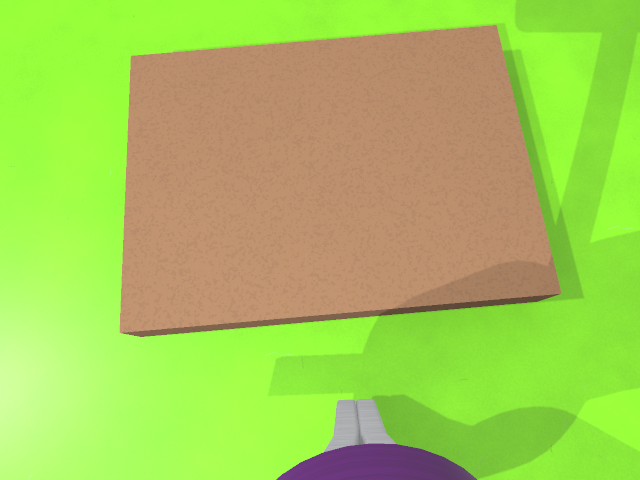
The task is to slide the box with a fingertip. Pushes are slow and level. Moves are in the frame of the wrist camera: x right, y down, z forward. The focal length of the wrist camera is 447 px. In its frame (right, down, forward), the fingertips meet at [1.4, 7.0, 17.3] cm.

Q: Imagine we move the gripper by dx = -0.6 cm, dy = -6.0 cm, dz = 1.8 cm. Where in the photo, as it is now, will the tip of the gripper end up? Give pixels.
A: [337, 263]

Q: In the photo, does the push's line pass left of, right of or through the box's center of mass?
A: Through it

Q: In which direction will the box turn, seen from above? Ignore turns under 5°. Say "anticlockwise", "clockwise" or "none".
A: none
